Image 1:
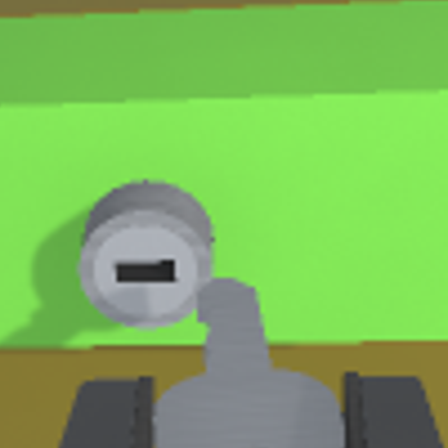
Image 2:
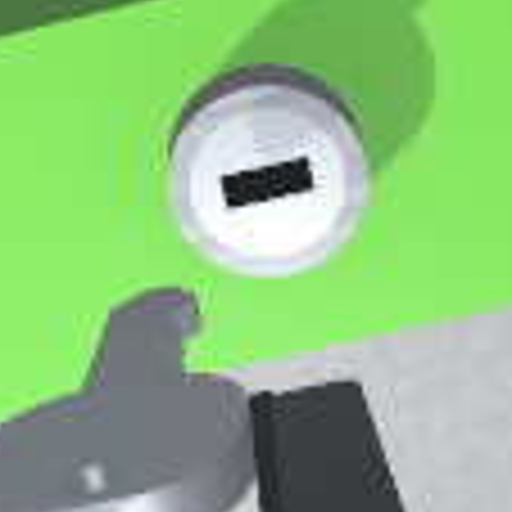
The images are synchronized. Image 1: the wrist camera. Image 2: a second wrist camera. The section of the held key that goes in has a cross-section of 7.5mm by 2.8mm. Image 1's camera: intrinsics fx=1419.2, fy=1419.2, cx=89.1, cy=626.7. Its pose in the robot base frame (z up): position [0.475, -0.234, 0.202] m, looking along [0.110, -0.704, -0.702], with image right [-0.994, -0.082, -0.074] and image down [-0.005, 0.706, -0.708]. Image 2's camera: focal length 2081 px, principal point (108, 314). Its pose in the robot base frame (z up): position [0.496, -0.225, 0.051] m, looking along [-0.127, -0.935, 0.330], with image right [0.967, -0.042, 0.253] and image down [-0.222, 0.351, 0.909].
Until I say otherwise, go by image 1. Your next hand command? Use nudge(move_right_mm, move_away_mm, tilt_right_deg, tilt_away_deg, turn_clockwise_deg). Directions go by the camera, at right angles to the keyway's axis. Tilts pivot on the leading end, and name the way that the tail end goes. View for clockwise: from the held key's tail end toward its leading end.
nudge(-9.8, 5.4, -6, 1, 0)
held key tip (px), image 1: (222, 287)
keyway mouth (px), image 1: (145, 271)
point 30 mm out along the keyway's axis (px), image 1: (131, 408)
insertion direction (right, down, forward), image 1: [0.08, -0.71, 0.70]
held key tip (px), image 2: (163, 302)
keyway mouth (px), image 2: (267, 183)
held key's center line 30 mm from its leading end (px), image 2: (112, 461)
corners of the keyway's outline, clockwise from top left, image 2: (218, 176), (307, 155), (315, 189), (227, 210)
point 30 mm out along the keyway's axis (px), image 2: (279, 301)
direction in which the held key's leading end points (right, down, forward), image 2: [0.14, -0.38, 0.91]
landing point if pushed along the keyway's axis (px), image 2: (166, 257)
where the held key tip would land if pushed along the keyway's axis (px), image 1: (223, 238)
